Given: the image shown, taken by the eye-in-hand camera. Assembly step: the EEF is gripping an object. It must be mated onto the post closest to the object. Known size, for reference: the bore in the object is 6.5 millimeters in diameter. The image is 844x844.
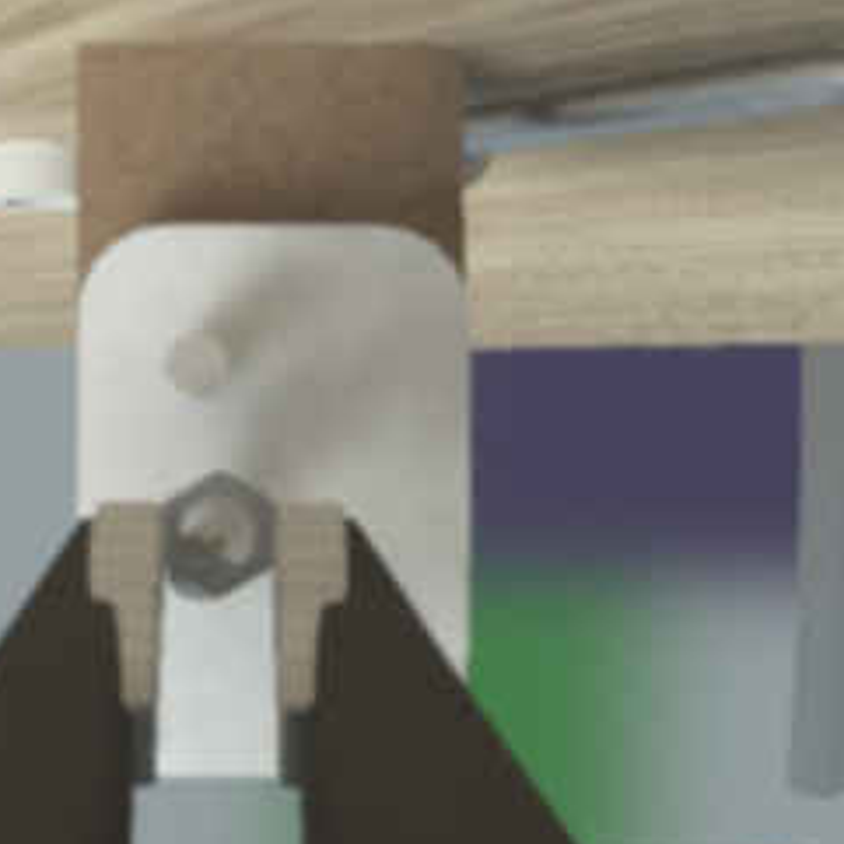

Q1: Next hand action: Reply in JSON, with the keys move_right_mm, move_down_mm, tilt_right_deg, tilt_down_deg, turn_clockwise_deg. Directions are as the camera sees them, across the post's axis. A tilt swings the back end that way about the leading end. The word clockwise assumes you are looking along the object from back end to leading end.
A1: {"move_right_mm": -1.9, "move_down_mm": 3.8, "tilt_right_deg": 0, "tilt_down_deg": 0, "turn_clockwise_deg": 0}
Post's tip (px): (197, 570)
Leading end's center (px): (218, 530)
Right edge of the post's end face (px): (230, 570)
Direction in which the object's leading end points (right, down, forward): [0.01, -0.09, 1.00]
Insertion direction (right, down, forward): [0.01, -0.09, 1.00]
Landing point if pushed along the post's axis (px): (218, 528)
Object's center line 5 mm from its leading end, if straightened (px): (218, 535)
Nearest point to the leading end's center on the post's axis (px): (197, 573)
